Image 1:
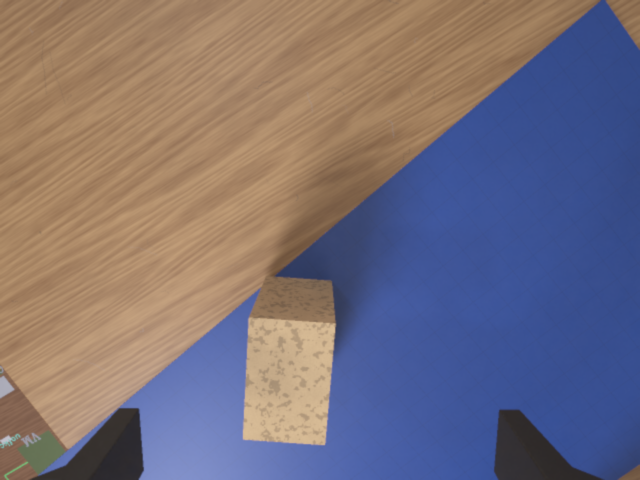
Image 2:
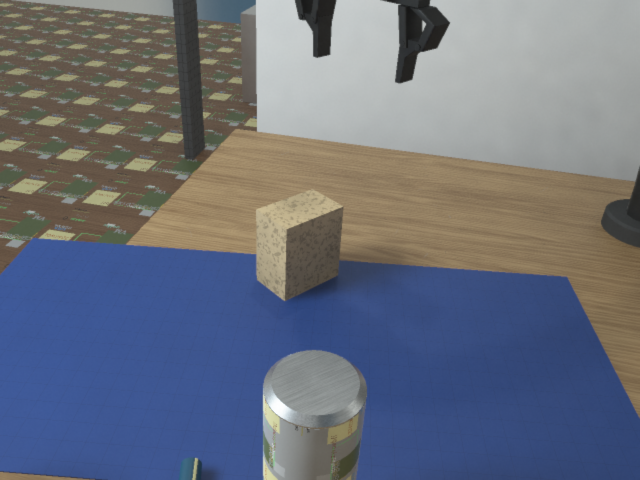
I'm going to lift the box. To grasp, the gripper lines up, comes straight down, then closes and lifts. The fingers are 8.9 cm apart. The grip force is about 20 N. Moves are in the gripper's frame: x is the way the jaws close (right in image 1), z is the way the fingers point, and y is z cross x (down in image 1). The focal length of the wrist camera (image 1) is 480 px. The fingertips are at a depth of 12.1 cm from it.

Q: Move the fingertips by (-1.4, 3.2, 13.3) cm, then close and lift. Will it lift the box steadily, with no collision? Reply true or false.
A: true

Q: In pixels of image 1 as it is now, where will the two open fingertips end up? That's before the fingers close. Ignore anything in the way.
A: (210, 345) and (377, 346)
